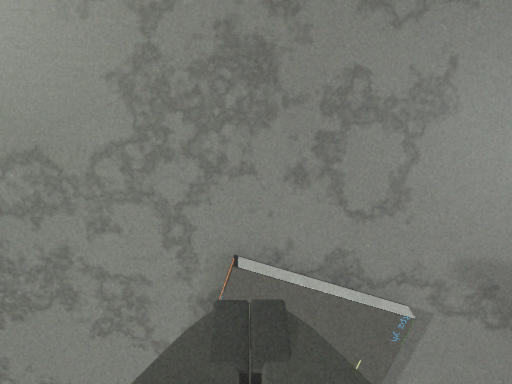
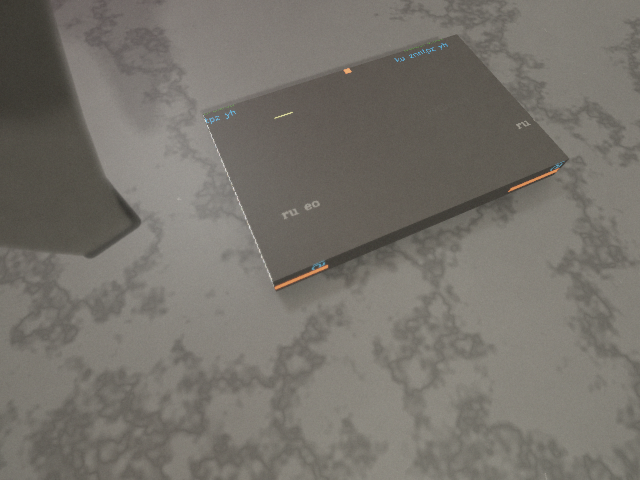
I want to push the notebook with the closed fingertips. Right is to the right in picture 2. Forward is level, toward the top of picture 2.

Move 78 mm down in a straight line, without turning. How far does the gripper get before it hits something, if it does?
All the way
